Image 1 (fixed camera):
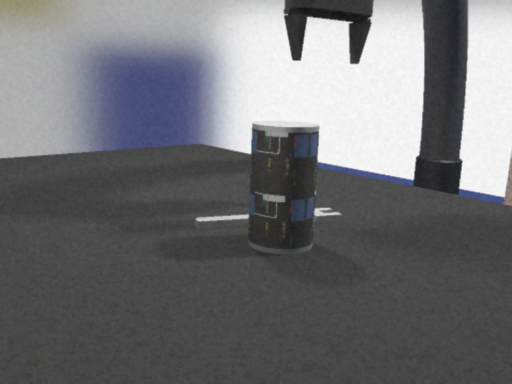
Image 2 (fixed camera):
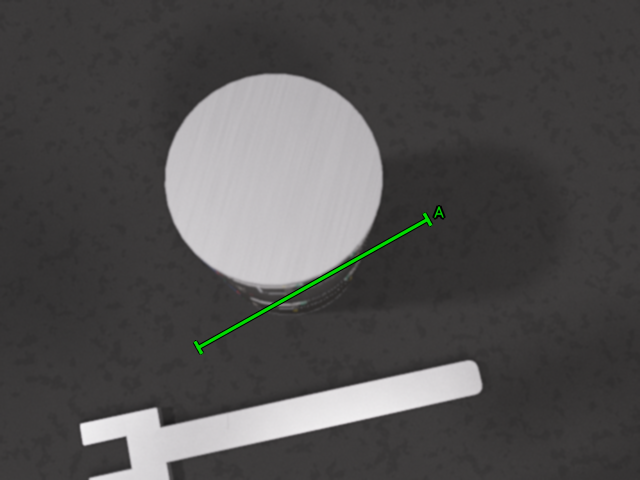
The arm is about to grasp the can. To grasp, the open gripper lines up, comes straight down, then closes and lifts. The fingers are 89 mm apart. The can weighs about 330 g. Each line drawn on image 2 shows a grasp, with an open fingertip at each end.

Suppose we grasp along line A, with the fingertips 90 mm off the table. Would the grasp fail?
Yes.
